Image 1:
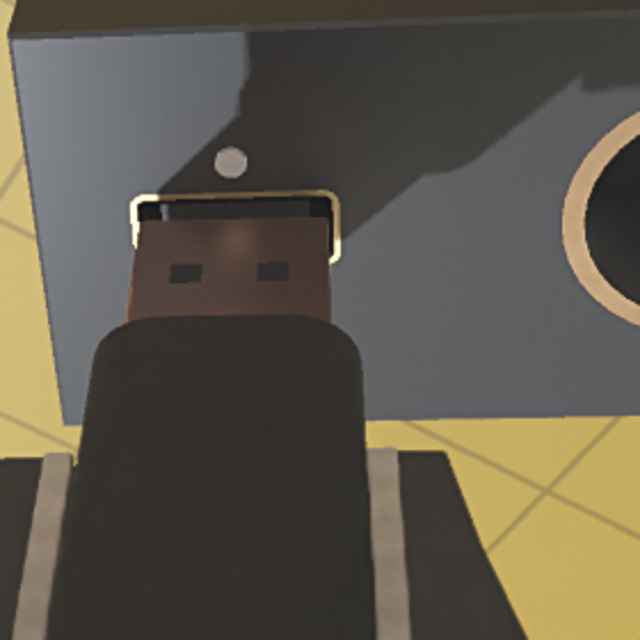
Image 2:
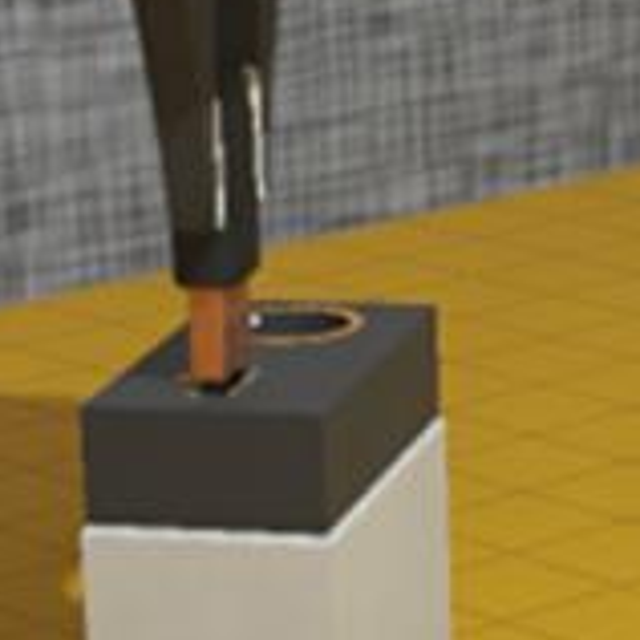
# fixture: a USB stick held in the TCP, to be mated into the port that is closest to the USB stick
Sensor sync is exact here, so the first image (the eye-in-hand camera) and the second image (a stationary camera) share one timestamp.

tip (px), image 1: (235, 245)
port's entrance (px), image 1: (235, 229)
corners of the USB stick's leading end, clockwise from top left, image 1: (138, 218), (328, 214), (330, 271), (144, 275)
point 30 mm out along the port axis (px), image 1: (219, 594)
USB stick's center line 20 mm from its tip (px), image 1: (222, 472)
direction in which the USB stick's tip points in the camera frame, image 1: [0.06, -0.49, 0.87]
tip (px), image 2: (222, 368)
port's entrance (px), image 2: (223, 381)
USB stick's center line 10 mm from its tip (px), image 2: (218, 292)
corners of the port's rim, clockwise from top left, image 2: (189, 393), (219, 368), (256, 370), (228, 395)
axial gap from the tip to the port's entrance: 1.8 mm
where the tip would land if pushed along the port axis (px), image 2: (222, 381)
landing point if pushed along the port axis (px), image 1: (235, 228)
